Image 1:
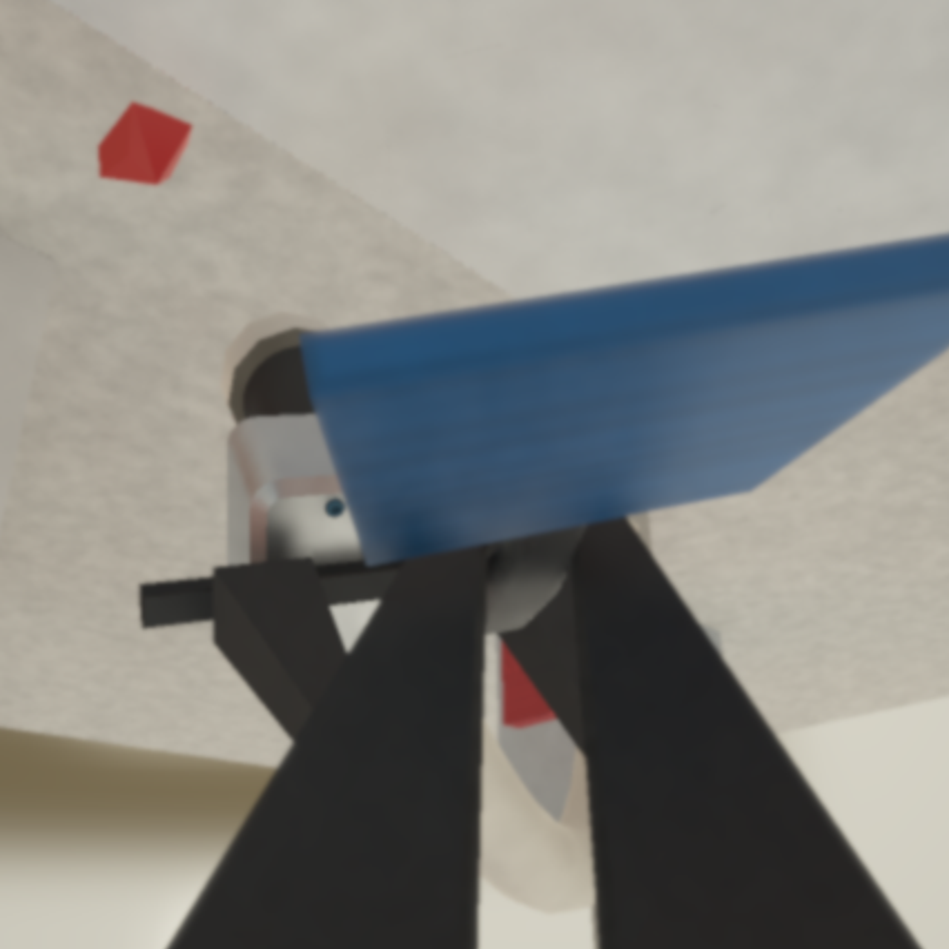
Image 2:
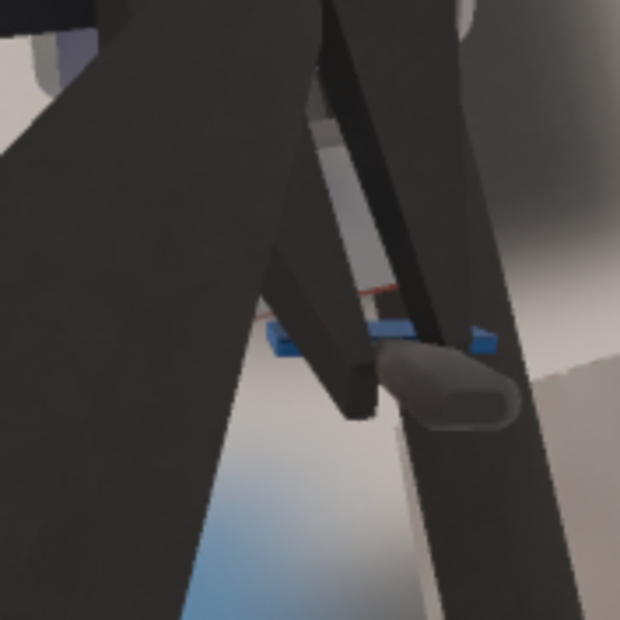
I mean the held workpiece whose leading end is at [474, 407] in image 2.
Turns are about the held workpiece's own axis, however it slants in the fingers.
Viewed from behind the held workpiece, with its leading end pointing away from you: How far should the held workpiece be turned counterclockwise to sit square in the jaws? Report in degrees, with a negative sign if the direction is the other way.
-10.8

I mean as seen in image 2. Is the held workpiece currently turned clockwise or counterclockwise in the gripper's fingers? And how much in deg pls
10.8° clockwise

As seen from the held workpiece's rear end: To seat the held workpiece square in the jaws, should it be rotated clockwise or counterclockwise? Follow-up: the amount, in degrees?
10.8° clockwise
